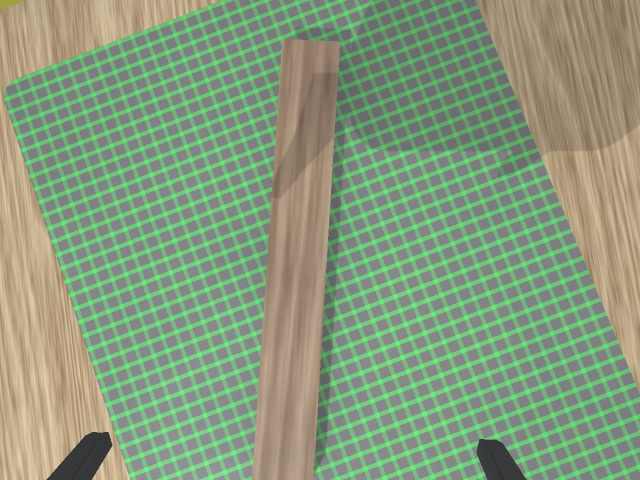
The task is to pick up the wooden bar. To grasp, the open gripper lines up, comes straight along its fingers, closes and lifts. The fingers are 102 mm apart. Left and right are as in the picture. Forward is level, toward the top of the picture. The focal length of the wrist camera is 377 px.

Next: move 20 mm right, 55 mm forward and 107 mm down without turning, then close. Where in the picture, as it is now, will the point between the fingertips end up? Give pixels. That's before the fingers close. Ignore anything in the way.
(346, 251)

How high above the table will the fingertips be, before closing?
6 mm

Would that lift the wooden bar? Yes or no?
Yes

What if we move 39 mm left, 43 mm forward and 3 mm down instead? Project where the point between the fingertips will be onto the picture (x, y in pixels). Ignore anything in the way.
(162, 284)

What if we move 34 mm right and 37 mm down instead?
(393, 395)

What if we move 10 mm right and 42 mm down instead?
(328, 389)

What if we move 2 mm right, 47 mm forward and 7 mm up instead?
(296, 271)
